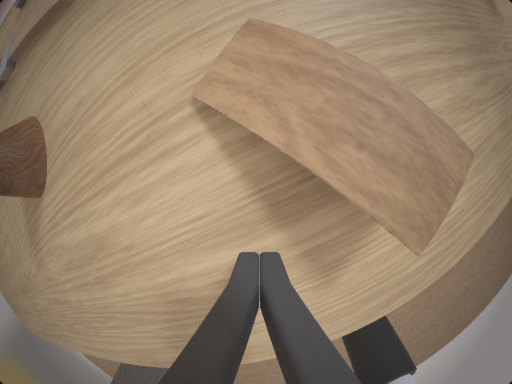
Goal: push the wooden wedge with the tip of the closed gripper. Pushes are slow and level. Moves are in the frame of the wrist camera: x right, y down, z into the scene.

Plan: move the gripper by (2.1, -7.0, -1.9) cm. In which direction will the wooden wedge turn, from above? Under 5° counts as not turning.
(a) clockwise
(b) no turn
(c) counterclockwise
a
